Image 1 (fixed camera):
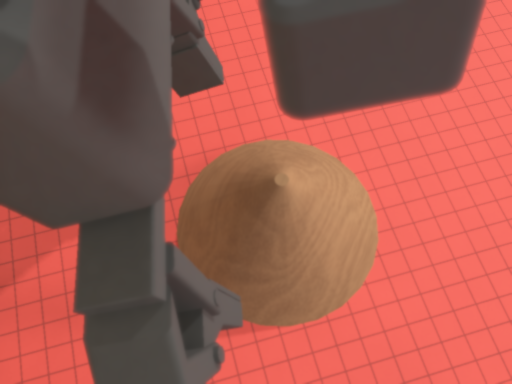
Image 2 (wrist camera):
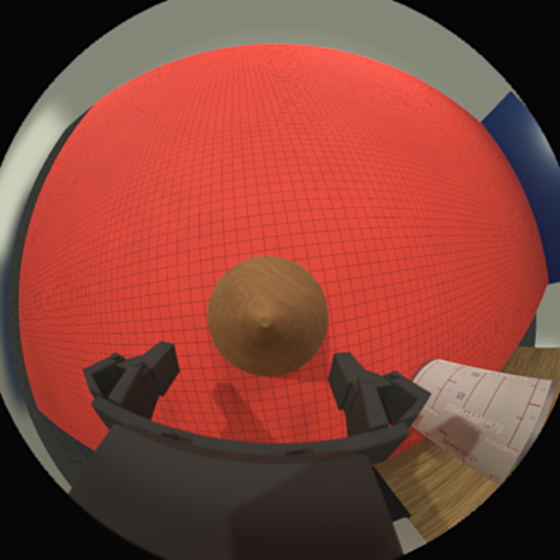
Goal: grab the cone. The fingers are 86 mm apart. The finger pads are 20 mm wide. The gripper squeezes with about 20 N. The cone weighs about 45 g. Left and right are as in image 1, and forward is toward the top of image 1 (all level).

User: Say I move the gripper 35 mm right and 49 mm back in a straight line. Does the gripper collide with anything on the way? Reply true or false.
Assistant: true
